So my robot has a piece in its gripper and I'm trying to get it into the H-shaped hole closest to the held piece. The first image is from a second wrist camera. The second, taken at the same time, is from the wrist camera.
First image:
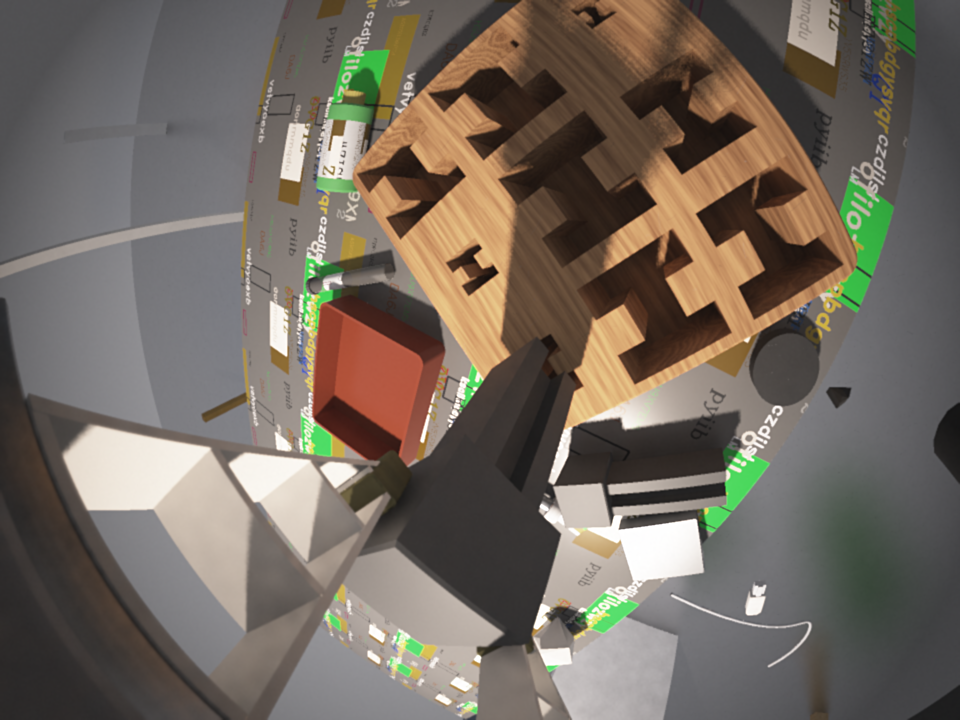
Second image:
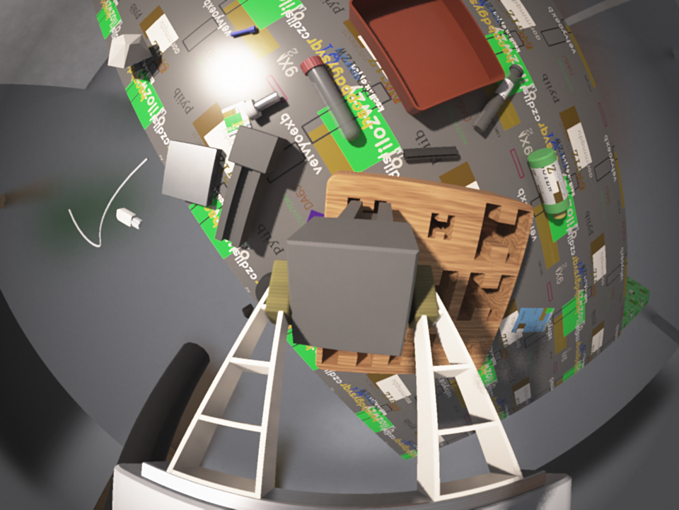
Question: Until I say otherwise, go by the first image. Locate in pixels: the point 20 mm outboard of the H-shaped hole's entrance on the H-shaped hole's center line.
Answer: (530, 389)
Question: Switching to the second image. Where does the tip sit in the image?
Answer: (370, 220)
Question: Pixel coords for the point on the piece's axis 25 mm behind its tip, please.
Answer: (367, 229)
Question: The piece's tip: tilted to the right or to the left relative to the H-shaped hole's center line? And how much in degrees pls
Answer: 8° right
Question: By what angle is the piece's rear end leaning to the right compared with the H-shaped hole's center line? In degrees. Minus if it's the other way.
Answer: -8
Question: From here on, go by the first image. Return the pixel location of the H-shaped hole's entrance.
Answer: (542, 374)
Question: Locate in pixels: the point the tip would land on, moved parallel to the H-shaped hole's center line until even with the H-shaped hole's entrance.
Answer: (539, 369)
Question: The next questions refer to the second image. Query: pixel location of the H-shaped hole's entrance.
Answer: (365, 218)
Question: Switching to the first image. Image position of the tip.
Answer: (533, 376)
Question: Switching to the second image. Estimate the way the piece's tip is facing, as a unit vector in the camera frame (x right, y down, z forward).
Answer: [0.17, -0.35, 0.92]
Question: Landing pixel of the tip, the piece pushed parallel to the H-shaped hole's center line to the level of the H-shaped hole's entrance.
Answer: (369, 218)
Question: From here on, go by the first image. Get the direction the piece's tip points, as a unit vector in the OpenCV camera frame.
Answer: [0.34, -0.43, 0.84]
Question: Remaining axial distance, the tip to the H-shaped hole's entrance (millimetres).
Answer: 10 mm
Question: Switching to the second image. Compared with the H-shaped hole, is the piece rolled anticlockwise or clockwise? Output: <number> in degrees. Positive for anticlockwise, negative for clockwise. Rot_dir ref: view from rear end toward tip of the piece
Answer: 3
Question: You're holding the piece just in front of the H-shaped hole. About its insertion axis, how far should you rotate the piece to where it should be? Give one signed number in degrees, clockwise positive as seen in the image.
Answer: +3°
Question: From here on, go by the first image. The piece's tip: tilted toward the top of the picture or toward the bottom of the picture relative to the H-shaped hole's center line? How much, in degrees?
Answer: 6° up
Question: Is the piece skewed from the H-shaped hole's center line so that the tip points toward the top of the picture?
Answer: Yes
